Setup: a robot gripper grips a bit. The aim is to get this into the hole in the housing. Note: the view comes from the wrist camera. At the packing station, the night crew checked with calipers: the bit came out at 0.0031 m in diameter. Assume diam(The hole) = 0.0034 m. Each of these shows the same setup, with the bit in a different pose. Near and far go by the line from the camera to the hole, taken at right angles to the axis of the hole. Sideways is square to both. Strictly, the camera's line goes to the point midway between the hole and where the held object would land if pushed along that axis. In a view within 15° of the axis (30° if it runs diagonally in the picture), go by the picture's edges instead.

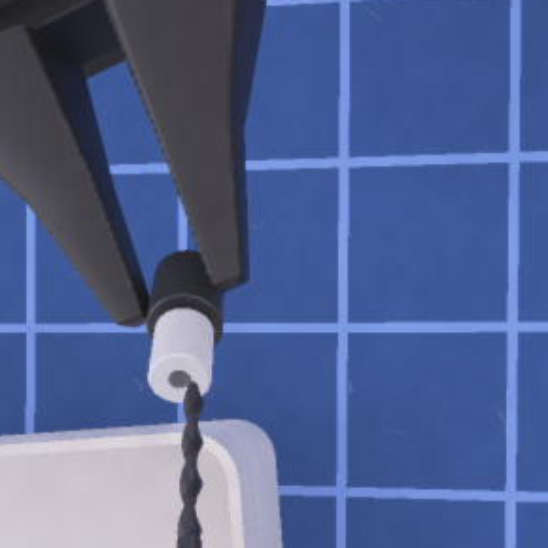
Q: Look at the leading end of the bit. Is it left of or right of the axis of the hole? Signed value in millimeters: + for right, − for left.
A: 2
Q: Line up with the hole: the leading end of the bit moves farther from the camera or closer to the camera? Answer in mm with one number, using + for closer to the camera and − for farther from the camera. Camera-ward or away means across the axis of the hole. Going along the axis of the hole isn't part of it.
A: -1
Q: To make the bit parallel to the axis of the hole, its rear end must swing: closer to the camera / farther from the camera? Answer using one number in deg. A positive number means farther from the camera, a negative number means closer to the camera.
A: -2
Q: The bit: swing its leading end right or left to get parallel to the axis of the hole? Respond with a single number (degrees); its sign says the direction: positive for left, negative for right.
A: -2

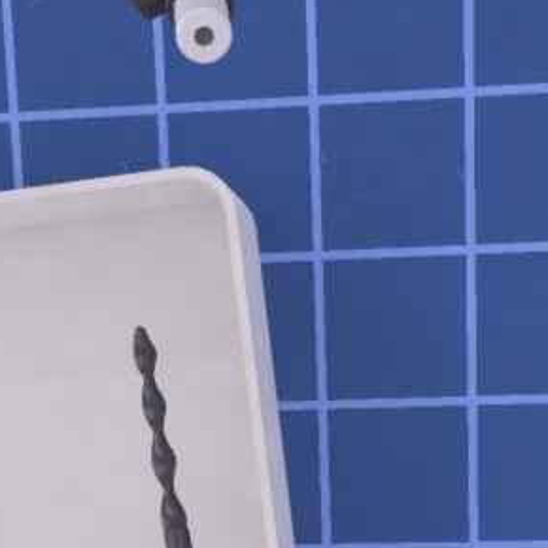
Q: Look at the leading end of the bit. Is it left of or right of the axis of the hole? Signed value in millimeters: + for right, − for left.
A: -12
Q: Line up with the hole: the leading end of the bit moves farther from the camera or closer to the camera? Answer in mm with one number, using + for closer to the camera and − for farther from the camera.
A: 16
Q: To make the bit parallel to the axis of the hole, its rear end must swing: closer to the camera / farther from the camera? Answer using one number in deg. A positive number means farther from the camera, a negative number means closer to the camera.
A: -18
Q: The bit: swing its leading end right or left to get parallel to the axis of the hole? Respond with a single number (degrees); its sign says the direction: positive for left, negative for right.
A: -7

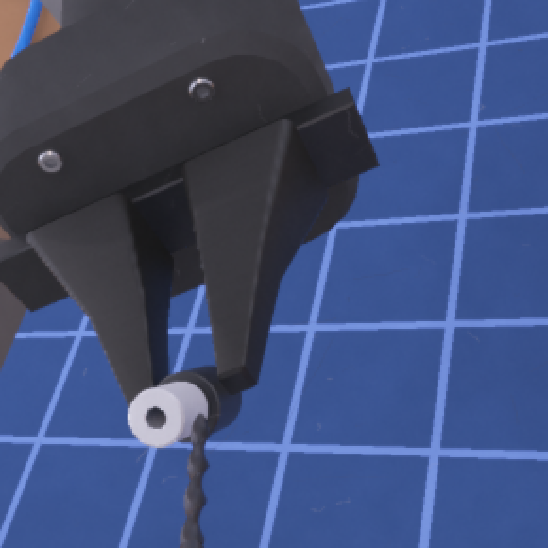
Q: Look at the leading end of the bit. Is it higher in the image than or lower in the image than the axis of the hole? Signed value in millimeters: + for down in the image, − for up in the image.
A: 3
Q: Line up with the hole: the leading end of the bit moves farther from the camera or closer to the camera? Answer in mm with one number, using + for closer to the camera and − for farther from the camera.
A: -8
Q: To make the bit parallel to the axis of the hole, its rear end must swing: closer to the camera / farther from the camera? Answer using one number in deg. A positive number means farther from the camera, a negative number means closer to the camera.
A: 4
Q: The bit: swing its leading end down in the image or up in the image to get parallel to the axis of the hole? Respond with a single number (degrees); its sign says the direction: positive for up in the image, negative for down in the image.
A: -29

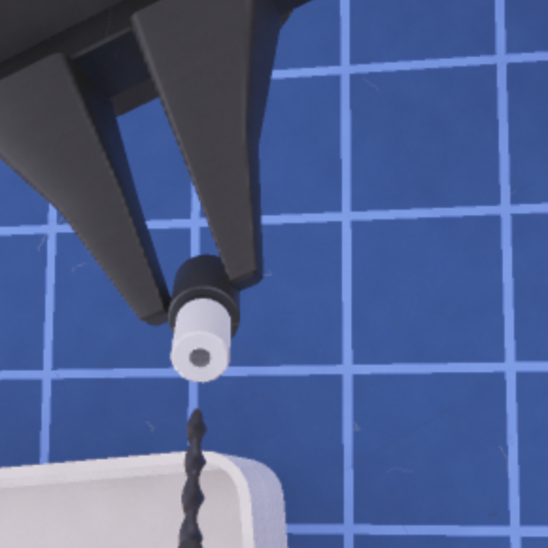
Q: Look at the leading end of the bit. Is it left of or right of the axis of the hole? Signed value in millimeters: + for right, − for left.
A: 0
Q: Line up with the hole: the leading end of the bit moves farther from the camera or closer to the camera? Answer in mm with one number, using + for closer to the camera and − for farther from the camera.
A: 3
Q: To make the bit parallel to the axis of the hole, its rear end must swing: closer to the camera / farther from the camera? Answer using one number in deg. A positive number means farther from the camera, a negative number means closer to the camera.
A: -1
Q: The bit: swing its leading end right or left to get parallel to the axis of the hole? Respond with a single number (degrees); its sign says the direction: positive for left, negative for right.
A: -1
